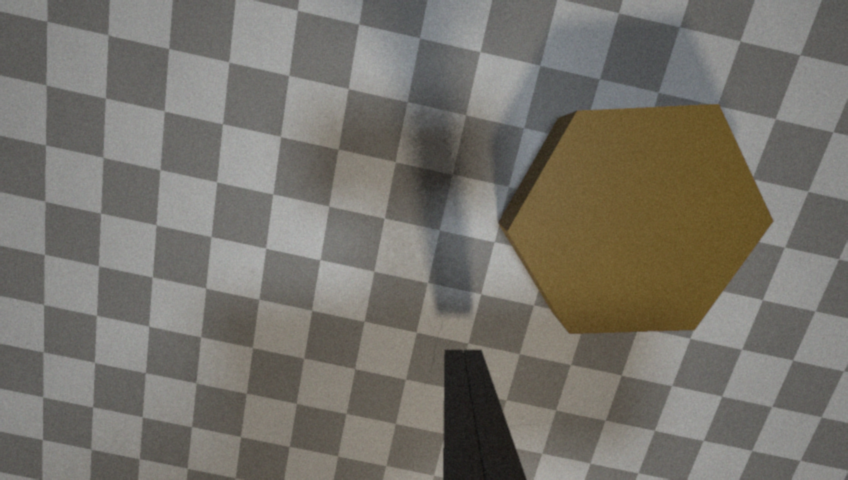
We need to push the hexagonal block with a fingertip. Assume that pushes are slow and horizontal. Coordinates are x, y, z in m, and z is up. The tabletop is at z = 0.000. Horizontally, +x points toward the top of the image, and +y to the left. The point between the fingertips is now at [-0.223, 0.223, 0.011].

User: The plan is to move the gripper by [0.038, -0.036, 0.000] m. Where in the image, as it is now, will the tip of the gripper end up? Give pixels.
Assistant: [582, 253]

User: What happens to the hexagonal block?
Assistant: It slides along with almost no turn.
